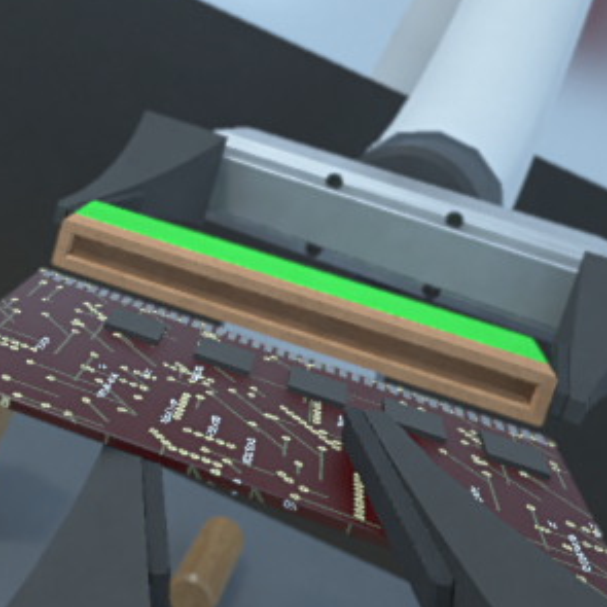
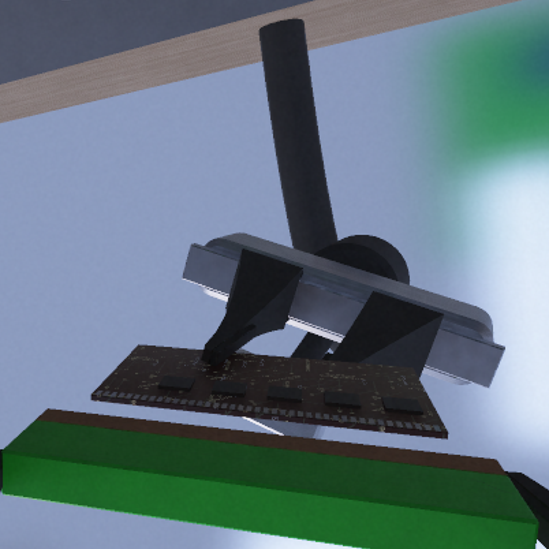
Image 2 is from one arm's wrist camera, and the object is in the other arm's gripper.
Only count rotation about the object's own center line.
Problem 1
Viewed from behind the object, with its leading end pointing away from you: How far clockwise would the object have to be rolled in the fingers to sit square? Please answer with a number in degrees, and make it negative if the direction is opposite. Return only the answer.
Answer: -14
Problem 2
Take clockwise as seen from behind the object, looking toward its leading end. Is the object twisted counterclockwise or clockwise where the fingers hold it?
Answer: Clockwise
